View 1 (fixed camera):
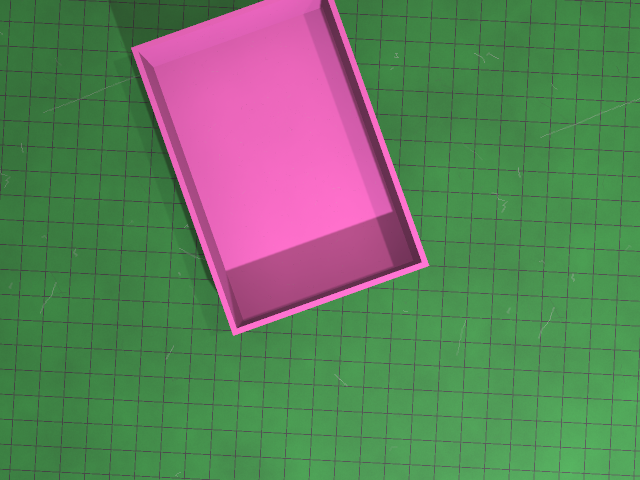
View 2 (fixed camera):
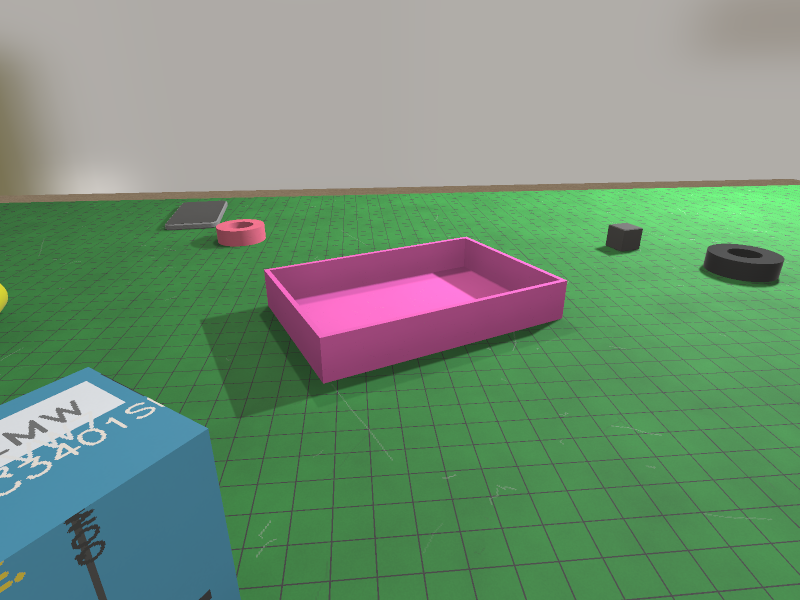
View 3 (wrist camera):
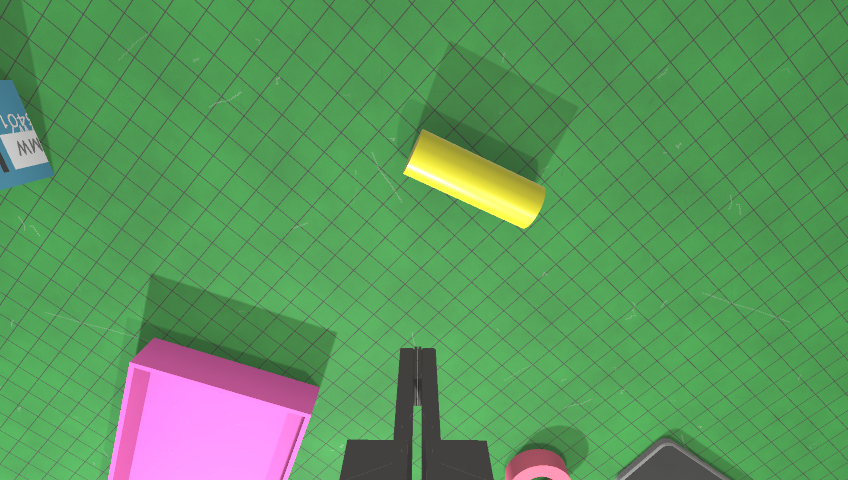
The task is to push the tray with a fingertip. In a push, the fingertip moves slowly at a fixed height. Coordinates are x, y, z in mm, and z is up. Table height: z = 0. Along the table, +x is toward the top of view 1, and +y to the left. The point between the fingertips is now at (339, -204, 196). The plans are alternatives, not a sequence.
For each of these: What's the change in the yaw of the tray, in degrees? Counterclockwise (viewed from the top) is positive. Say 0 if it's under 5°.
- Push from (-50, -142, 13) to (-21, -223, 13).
25
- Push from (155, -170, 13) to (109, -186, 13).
0
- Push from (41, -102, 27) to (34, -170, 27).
0
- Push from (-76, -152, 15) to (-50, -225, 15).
22
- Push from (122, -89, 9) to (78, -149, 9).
0
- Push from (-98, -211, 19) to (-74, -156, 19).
-17
